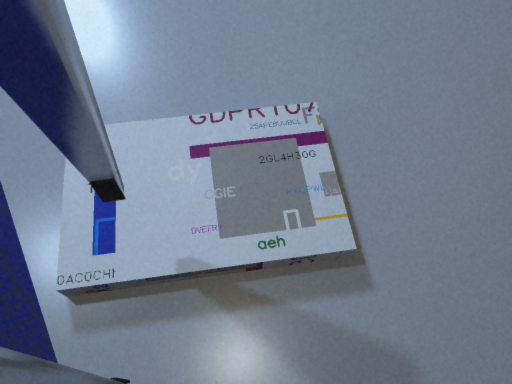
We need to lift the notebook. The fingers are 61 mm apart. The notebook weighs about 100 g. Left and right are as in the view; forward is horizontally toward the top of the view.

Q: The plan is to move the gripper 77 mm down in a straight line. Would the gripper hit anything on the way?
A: Yes.
